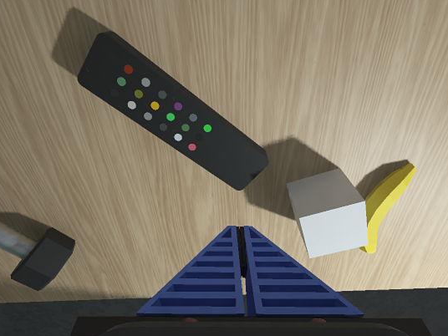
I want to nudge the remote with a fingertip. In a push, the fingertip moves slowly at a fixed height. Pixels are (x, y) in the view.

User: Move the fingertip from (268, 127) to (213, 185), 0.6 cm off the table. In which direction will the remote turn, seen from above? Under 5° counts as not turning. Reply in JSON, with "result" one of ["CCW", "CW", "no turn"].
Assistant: {"result": "CW"}
